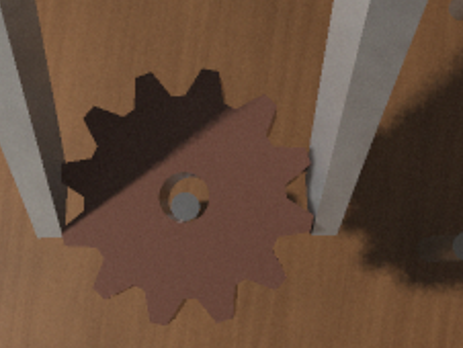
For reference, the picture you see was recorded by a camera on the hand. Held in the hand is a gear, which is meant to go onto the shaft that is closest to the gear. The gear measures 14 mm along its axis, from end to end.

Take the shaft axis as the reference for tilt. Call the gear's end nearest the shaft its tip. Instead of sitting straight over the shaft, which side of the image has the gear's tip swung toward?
Right

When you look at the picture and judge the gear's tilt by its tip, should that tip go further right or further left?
The tip should go further left.

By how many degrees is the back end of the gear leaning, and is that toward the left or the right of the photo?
5°, toward the left.

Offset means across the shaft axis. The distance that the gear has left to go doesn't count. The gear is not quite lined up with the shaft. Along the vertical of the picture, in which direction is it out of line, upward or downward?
Downward

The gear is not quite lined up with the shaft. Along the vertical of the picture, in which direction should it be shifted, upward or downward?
Upward

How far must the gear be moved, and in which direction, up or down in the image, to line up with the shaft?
2 mm up

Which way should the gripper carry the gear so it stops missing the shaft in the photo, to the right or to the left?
It should carry it to the left.

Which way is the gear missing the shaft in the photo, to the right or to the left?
It's missing it to the right.

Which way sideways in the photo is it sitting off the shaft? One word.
right
